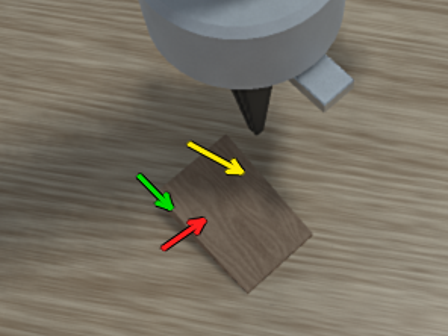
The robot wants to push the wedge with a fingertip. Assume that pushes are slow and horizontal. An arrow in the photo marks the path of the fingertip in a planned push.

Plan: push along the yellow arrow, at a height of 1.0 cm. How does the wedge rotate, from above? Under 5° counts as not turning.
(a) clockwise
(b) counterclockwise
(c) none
a
